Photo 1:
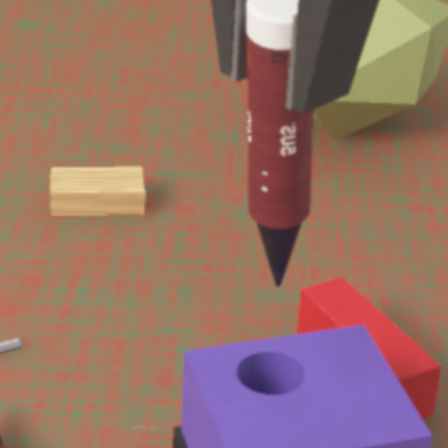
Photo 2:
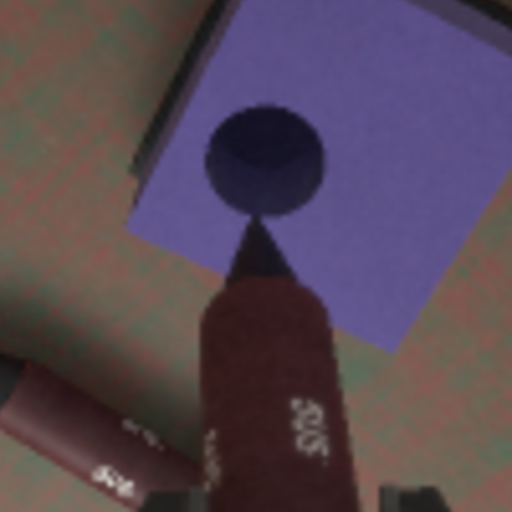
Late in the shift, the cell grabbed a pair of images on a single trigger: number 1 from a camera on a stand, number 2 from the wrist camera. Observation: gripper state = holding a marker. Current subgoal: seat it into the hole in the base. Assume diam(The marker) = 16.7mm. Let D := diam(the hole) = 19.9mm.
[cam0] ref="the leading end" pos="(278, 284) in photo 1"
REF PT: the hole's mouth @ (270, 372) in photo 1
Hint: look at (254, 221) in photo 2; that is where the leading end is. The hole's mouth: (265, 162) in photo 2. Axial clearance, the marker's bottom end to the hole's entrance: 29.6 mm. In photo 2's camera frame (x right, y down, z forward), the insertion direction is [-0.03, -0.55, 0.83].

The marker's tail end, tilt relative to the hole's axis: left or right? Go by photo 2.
Right

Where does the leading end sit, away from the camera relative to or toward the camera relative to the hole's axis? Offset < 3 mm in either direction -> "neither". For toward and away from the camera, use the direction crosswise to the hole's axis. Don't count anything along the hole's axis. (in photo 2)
neither

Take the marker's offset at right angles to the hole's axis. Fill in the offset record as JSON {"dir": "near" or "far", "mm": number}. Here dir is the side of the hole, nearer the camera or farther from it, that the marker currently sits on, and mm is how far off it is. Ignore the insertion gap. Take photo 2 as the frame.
{"dir": "near", "mm": 1.5}

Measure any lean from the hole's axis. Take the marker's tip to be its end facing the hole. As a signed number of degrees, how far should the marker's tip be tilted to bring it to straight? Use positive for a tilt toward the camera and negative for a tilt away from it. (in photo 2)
-8°

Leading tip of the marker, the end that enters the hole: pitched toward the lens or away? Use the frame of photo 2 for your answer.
Toward the lens

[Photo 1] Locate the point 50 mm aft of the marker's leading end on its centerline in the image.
(280, 142)

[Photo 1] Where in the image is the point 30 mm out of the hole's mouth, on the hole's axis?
(277, 287)

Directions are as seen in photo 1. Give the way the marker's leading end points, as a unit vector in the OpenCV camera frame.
[0.00, 0.78, 0.62]

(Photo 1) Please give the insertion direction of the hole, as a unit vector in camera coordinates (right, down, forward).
[-0.06, 0.86, 0.50]

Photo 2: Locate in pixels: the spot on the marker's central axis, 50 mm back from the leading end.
(275, 443)

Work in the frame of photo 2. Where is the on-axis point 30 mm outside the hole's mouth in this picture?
(262, 231)

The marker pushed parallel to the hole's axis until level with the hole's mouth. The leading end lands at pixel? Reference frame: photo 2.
(258, 153)

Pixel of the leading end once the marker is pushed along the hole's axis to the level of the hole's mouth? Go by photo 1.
(271, 369)

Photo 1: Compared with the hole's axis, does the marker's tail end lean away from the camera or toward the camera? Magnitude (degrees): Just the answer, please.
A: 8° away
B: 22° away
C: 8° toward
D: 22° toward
C

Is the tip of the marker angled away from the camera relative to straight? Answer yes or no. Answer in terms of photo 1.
yes
